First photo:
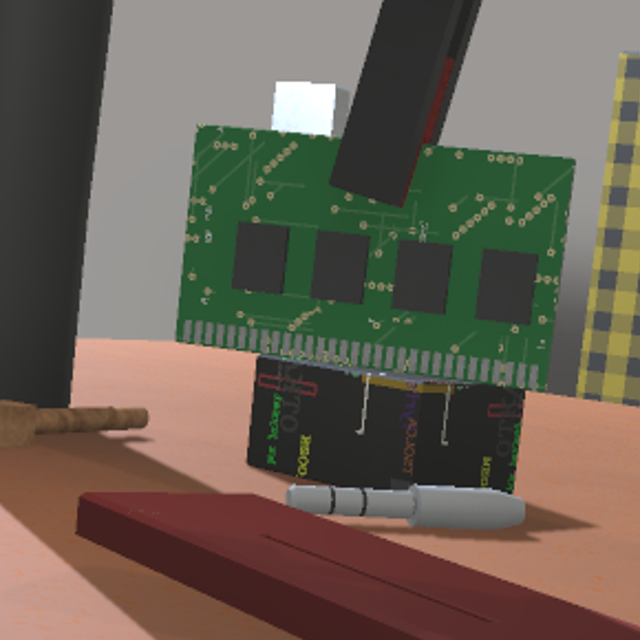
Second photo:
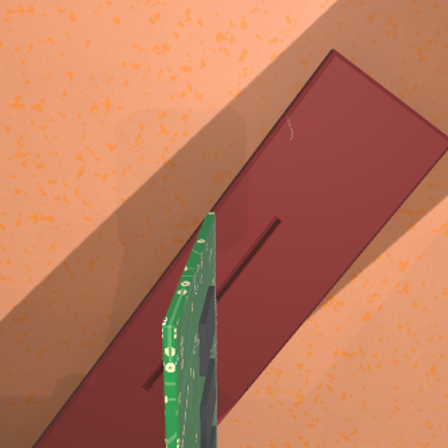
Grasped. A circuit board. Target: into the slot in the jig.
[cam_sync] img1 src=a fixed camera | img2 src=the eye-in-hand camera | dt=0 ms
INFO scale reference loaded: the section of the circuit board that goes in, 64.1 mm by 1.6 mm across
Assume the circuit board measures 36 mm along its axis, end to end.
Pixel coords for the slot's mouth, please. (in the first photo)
(367, 573)

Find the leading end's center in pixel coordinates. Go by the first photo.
(354, 366)

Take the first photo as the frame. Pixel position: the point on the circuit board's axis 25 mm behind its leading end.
(372, 211)

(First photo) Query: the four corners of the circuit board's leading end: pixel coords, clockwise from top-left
(180, 342), (185, 343), (539, 391), (536, 391)

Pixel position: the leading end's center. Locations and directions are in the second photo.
(212, 361)

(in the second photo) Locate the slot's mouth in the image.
(208, 308)

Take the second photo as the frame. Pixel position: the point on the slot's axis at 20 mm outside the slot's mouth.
(195, 356)

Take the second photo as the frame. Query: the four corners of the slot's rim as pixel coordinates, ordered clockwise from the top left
(273, 219), (279, 224), (148, 390), (142, 386)

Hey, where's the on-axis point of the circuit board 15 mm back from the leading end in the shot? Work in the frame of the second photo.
(201, 421)

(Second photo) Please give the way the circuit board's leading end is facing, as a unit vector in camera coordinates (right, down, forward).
[0.00, -0.18, 0.98]

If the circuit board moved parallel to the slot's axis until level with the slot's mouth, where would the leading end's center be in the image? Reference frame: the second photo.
(229, 281)

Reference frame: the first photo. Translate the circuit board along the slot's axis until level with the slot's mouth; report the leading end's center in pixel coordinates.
(333, 560)

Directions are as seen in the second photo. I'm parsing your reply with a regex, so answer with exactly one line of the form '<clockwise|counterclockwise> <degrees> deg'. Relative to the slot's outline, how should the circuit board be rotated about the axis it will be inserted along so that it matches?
clockwise 36 deg

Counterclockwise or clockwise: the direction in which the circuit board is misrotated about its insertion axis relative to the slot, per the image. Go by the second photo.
counterclockwise

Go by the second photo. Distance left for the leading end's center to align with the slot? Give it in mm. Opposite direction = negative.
4.0

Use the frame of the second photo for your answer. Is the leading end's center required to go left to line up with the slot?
Yes

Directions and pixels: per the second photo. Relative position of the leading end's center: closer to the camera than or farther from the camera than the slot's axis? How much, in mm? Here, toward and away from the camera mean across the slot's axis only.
Closer, 9.3 mm

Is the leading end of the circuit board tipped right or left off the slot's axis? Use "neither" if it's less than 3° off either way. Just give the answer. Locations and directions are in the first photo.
neither
